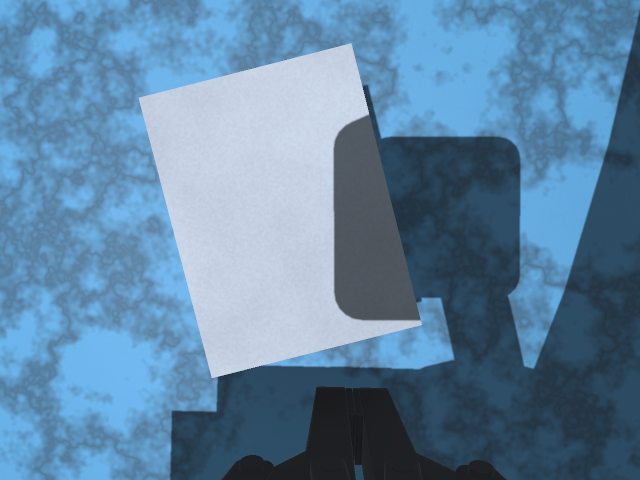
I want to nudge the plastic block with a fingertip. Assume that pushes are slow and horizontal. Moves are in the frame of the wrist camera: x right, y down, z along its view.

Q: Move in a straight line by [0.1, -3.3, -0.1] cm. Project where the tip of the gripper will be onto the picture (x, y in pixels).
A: [355, 289]

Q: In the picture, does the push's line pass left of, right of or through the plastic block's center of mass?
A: Right of it

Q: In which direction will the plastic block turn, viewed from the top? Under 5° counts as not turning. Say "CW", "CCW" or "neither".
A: CCW

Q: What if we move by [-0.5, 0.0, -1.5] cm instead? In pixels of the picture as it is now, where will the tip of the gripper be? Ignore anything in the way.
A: [333, 429]

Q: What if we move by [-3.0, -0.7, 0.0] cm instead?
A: [241, 386]

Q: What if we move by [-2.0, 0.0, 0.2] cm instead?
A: [278, 408]
